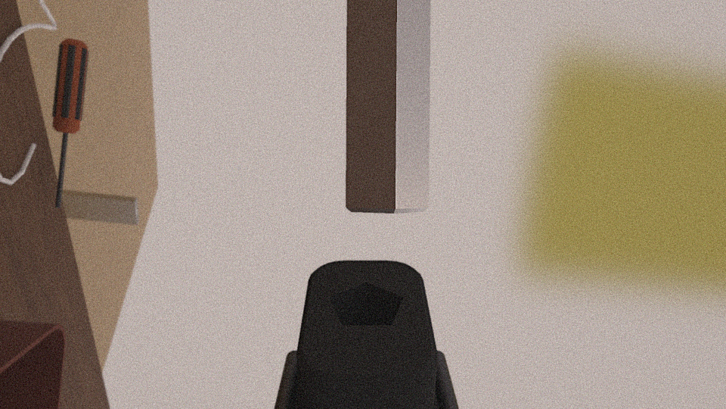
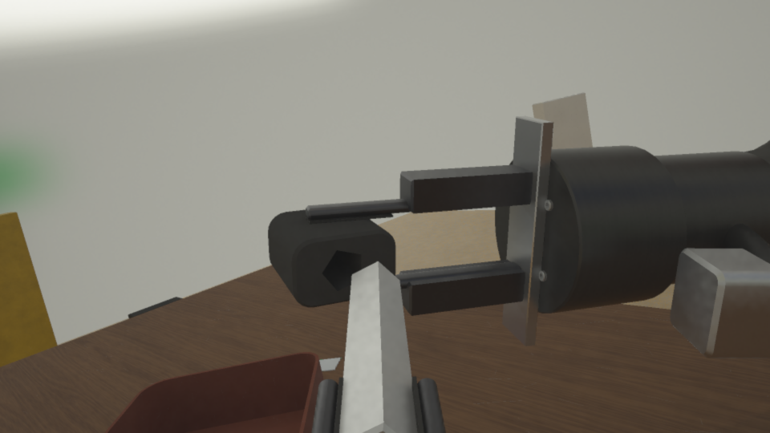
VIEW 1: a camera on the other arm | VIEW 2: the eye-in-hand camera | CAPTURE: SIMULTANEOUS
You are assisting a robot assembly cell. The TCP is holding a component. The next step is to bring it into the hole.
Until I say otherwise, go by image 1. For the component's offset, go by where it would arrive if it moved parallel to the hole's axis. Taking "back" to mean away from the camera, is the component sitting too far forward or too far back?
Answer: too far forward

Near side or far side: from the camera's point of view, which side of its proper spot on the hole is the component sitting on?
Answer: Near side

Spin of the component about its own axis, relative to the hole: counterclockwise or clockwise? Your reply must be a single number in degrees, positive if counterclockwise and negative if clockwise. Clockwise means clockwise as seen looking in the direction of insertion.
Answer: -26

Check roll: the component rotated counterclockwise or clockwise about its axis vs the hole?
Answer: Clockwise

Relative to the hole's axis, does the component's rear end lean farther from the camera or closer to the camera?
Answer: Farther

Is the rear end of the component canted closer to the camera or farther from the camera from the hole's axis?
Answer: Farther

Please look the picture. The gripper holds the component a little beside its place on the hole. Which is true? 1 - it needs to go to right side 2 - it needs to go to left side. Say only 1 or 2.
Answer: 2

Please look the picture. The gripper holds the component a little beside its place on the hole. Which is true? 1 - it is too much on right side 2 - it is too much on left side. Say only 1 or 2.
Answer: 1
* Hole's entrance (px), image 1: (366, 304)
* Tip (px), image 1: (384, 211)
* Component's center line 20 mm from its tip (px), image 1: (385, 113)
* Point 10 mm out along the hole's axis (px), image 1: (366, 266)
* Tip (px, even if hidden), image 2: (374, 283)
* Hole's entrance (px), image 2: (343, 269)
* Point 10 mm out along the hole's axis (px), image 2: (353, 279)
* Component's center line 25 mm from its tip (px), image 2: (375, 315)
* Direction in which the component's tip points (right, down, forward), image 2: [-0.02, -0.27, 0.96]
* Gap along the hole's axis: 24.9 mm
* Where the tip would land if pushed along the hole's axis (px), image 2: (350, 260)
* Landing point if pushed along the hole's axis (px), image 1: (382, 311)
